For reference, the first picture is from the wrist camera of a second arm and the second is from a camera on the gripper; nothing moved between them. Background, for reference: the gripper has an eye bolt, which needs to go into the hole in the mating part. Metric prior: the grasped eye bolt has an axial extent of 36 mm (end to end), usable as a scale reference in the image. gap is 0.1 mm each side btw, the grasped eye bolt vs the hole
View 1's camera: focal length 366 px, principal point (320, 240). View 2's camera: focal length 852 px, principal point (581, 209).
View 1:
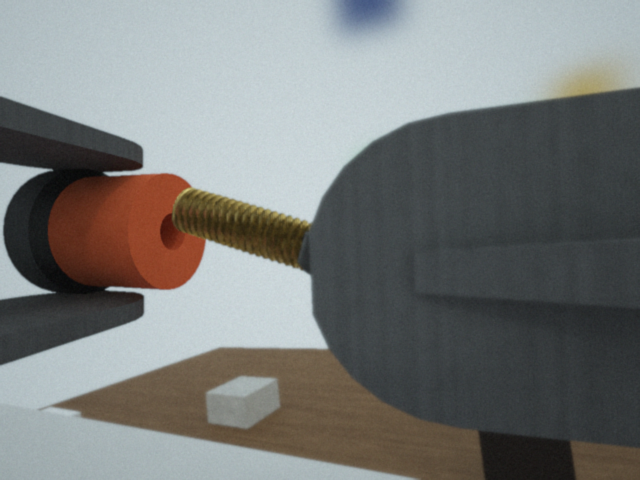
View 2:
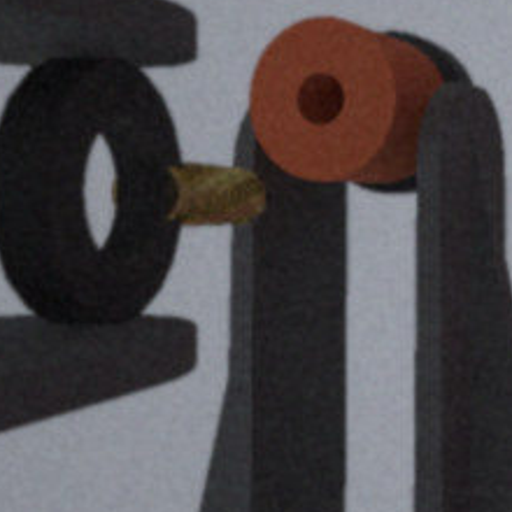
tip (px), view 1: (186, 209)
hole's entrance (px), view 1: (173, 231)
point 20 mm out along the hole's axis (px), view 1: (286, 232)
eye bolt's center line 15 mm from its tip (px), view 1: (294, 242)
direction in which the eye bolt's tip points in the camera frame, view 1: [-0.93, -0.28, 0.25]
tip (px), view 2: (238, 196)
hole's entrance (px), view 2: (320, 98)
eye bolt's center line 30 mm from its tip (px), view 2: (73, 190)
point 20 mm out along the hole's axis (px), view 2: (203, 74)
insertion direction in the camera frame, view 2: [0.25, -0.01, 0.97]
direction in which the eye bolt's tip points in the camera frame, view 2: [-0.02, 0.00, 1.00]
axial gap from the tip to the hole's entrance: 10.9 mm
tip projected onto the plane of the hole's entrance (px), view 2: (298, 196)
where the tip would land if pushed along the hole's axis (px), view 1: (117, 210)
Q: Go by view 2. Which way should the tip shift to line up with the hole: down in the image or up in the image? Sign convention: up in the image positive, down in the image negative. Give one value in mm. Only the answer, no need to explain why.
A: 11.6
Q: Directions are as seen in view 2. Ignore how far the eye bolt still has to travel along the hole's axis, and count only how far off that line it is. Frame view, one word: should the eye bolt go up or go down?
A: up
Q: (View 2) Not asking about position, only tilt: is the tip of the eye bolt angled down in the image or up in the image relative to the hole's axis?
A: down
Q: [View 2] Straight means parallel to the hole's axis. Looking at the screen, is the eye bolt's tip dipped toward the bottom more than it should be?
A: Yes
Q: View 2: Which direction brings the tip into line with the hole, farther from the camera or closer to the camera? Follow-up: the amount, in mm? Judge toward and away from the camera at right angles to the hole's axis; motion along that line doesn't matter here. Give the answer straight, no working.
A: closer, 1.8 mm
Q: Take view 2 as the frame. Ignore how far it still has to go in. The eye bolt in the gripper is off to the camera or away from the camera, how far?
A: Away from the camera, 1.8 mm.
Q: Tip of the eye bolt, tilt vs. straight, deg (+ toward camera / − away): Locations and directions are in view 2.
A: -15.5°
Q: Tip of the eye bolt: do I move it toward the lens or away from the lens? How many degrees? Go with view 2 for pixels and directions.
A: Toward the lens, 15.5°
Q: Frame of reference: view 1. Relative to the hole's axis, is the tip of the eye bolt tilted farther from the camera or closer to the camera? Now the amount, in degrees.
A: closer, 0.4°
